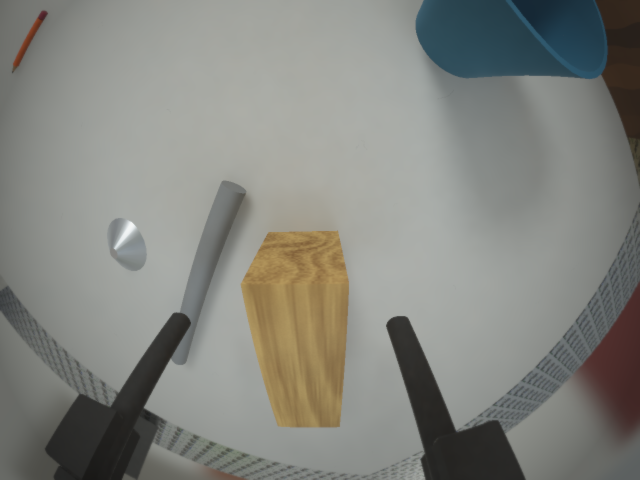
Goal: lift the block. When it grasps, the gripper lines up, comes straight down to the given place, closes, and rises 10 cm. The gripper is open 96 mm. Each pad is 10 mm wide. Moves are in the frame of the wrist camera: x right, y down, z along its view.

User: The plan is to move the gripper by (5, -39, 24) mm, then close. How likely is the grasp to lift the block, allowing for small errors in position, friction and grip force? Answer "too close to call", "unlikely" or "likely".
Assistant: unlikely

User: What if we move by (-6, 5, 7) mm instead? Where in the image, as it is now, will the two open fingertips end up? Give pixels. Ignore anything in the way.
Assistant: (189, 322) and (369, 327)

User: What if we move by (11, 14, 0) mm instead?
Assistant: (213, 347) and (404, 348)
